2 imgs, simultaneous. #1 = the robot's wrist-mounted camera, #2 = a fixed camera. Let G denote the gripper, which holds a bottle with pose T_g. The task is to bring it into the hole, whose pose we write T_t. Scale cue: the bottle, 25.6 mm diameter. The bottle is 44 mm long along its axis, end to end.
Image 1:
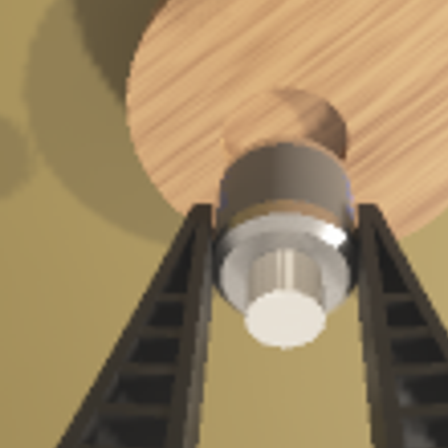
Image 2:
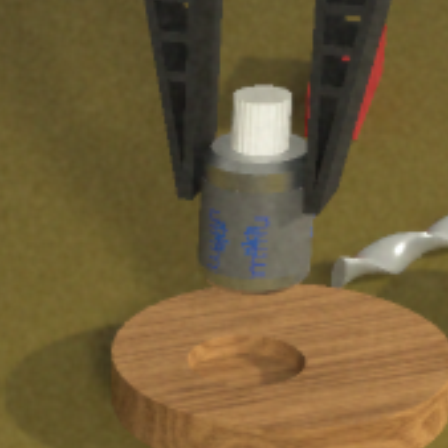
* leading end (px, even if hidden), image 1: [285, 185]
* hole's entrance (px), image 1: [284, 142]
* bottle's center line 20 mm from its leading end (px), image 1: [285, 240]
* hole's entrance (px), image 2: [246, 360]
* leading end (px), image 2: [252, 276]
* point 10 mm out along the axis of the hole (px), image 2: [248, 321]
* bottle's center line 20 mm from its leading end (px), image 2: [257, 196]
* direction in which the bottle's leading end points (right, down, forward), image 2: [0.06, 0.86, 0.51]
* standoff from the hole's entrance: 21 mm
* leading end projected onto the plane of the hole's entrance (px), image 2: [248, 357]
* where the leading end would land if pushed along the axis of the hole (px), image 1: [285, 135]
